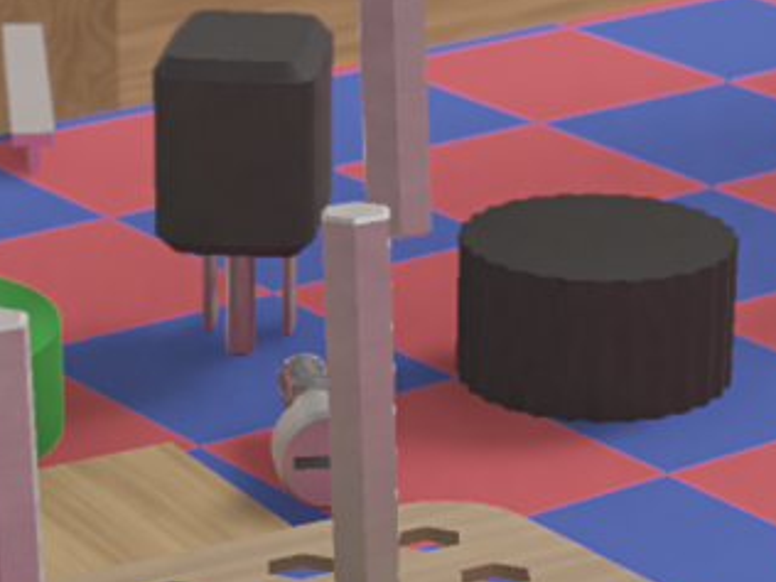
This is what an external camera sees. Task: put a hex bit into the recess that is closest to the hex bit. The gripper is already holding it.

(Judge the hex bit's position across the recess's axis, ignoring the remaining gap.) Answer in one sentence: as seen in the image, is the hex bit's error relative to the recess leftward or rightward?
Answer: Its error is leftward.
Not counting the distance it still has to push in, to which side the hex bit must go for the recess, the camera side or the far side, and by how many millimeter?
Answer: To the camera side, 3 mm.
